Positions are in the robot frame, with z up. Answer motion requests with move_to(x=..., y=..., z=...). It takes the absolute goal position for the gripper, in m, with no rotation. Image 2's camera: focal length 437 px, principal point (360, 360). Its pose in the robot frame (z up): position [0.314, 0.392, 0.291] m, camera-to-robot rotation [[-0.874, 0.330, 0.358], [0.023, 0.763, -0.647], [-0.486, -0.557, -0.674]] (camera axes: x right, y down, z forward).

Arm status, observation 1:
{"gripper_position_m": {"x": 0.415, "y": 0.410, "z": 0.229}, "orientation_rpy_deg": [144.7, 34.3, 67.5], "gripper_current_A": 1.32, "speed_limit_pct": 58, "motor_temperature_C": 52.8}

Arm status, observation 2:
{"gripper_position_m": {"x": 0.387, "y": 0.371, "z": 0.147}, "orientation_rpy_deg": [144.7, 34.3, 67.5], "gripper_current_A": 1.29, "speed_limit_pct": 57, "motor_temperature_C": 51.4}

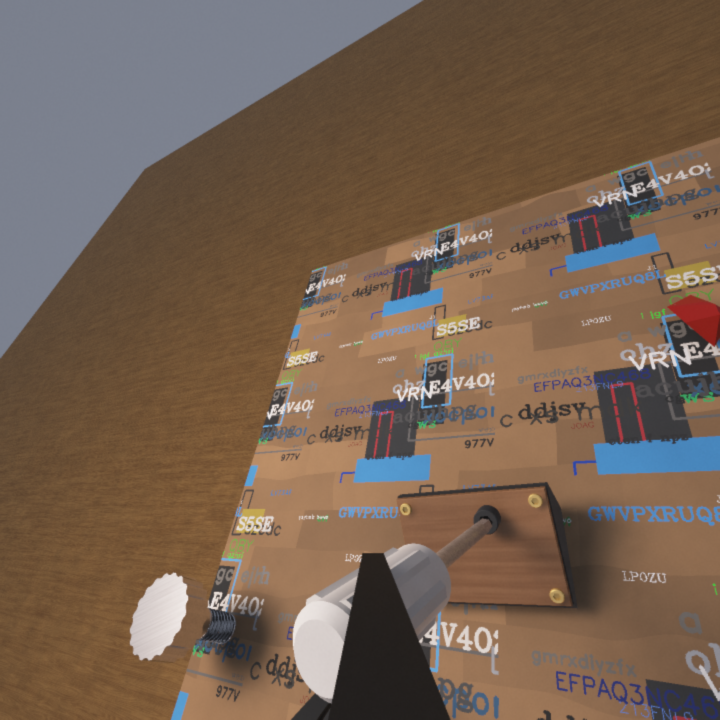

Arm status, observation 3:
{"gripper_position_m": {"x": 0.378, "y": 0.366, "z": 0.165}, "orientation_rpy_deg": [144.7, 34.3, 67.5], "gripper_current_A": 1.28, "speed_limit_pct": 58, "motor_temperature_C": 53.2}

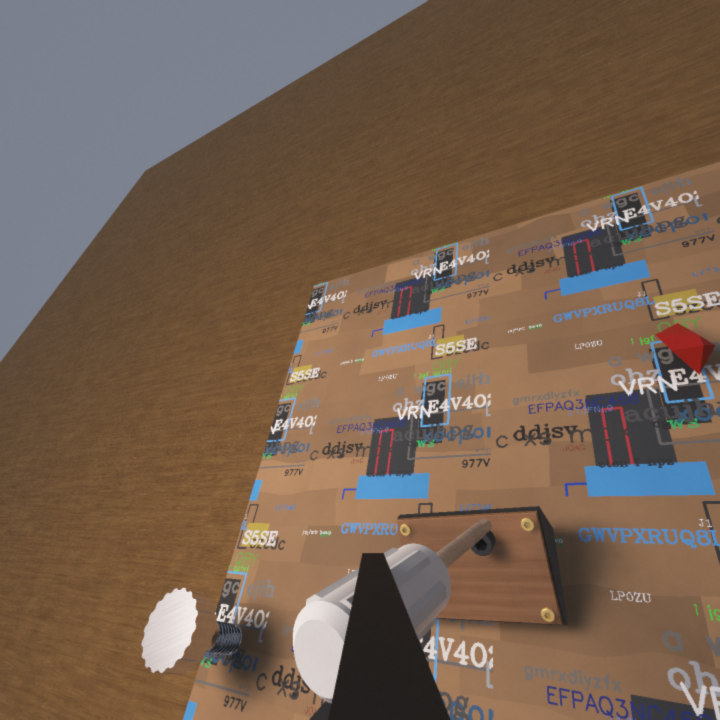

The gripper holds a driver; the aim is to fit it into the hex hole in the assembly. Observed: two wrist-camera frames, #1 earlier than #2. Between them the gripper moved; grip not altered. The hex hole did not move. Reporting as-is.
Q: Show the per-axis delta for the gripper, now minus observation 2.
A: {"x": -0.009, "y": -0.005, "z": 0.018}
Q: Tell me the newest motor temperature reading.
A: 53.2 C
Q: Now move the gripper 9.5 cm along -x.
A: move_to(x=0.283, y=0.366, z=0.165)
